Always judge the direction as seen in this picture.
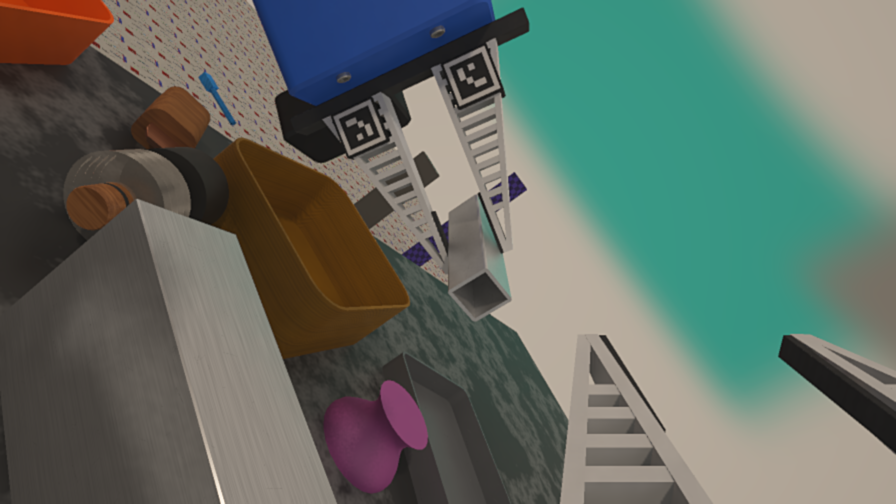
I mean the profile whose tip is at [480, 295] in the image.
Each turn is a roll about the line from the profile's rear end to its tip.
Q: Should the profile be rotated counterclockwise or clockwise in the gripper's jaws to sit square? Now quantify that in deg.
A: clockwise, 12 degrees
